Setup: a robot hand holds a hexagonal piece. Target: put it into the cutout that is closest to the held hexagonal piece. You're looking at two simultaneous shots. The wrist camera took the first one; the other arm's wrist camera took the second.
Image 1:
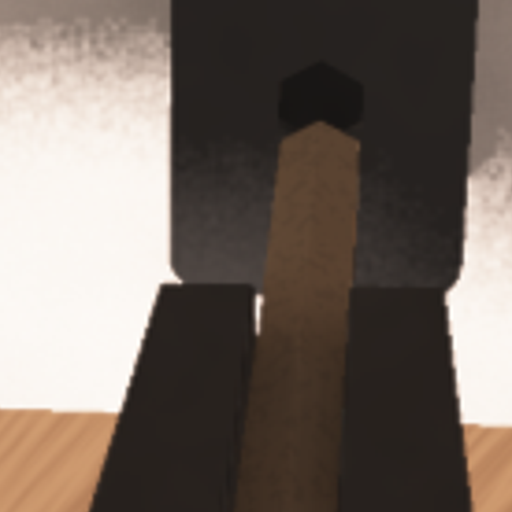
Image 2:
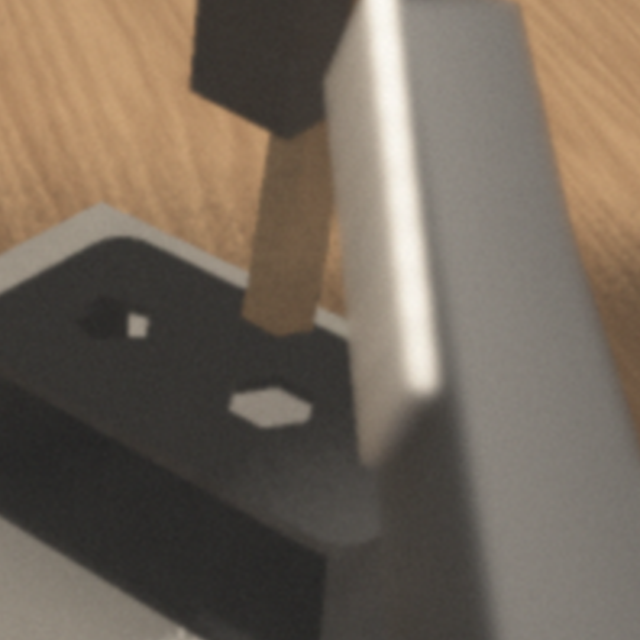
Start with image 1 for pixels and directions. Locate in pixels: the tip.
(320, 157)

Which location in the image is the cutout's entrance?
(320, 105)

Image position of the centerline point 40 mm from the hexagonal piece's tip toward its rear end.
(295, 440)

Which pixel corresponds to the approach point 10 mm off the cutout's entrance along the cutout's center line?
(316, 150)

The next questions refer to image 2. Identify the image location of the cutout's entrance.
(270, 401)

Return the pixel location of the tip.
(280, 313)

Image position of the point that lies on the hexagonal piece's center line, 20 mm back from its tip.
(304, 161)

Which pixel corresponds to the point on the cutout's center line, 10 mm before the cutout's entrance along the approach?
(276, 325)

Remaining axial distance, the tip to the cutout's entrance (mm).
11.4 mm

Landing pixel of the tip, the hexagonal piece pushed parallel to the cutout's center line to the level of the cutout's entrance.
(273, 400)

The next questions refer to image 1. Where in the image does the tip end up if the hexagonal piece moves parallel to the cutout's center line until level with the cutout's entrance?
(324, 106)

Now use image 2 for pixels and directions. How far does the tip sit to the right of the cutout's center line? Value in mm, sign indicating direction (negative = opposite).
0.3

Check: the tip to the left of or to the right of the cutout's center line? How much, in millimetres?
Right, 0.3 mm

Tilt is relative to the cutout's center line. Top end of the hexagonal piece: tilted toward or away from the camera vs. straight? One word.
toward

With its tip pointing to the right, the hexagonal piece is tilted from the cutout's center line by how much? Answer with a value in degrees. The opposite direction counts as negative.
-4

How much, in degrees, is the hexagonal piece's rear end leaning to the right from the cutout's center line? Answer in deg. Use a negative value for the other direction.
4
